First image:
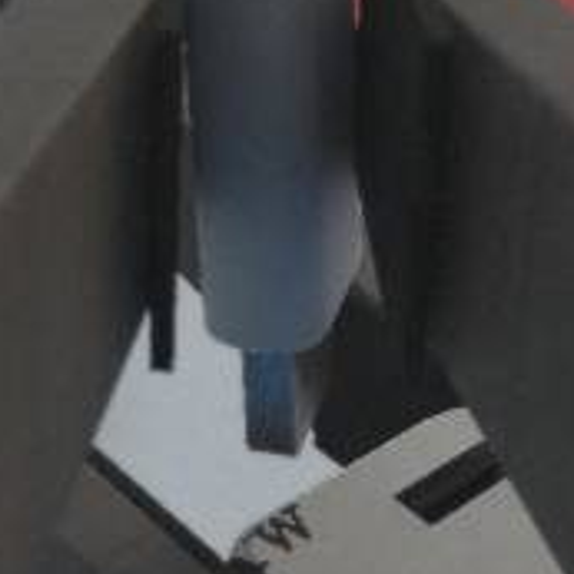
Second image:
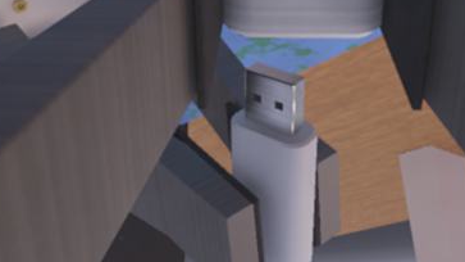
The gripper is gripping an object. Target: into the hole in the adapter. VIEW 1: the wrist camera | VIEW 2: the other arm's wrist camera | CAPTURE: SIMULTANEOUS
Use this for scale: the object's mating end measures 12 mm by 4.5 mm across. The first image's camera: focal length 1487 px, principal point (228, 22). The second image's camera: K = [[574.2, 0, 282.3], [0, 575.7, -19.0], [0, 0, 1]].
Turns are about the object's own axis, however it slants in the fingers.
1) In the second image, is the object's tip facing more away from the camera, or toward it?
toward
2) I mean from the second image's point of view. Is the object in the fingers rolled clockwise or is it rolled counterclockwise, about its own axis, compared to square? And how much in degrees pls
19° counterclockwise
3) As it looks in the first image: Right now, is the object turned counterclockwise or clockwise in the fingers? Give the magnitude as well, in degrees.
19° clockwise
